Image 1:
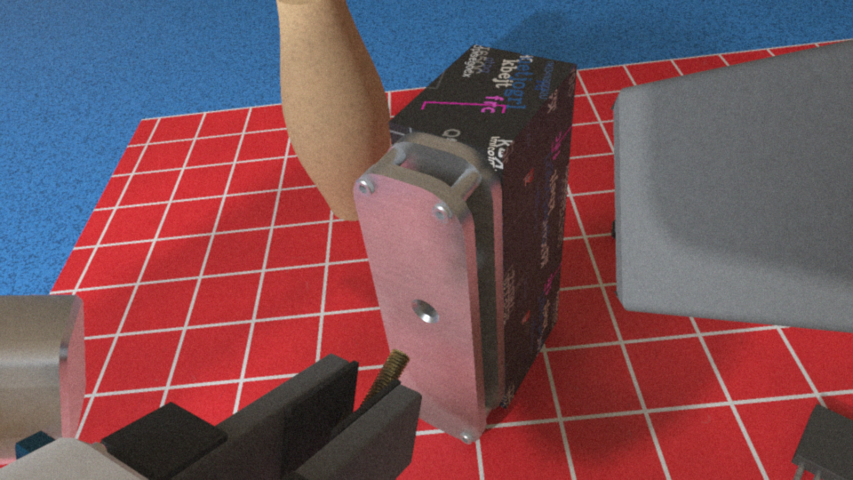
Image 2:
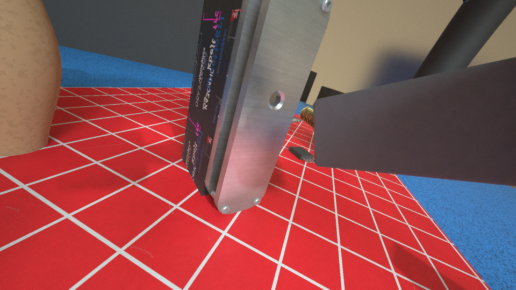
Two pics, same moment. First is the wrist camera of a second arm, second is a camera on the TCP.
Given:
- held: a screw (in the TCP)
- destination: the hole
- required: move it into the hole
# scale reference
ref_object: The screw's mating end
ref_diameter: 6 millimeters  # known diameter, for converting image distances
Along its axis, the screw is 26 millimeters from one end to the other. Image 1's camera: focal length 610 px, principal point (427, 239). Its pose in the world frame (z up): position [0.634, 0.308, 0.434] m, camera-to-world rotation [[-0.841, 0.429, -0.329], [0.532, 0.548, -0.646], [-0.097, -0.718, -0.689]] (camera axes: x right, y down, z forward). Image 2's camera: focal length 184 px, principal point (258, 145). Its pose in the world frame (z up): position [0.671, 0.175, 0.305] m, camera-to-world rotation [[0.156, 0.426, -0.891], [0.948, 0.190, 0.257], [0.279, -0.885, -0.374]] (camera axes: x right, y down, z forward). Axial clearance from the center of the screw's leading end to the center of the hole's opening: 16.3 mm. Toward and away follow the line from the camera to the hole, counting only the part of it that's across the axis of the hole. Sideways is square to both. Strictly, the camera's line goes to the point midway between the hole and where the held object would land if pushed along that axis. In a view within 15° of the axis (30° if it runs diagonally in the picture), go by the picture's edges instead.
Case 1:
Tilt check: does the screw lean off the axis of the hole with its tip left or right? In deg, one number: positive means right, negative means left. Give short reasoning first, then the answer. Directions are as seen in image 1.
Tip at (401, 354)
10 mm back along its center line: (383, 385)
If it were straight, that would be at (380, 381)
The difference has a component of 4.5 px right
At about 3.69 px/mm, that's 4.5 / 3.69 = 1.2 mm
Its back end leans asin(1.2 / 10) = 7° that way, so its tip points left
Answer: -7

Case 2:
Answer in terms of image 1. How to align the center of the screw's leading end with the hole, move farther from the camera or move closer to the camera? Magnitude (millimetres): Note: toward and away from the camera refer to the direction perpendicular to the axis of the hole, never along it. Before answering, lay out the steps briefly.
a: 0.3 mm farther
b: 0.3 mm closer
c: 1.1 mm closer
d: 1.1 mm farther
Image 1: tip at (401, 354), hole at (425, 311)
Image 2: tip at (304, 112), hole at (276, 100)
Let g be the gap along the axis, d the offset away from image 1's camera, and s the offset to the right in image 1
s ≈ 2.0 mm
In image 1 it looks 13.6 mm out along the axis: 0.87 g + 0.5 d = 13.6
In image 2 it looks -0.5 mm across the axis (down is positive): 0.96 d + 0.29 s = -0.5
Solving: g = 16.3 mm, d = -1.1 mm
Answer: d
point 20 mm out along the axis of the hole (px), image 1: (387, 361)
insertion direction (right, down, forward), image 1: [0.53, -0.62, 0.58]
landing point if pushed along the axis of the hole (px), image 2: (280, 101)
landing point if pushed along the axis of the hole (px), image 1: (431, 314)

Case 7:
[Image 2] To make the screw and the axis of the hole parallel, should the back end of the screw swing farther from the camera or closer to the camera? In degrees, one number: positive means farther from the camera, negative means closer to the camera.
-5

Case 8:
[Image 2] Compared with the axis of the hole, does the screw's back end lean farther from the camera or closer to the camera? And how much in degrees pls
farther, 5°
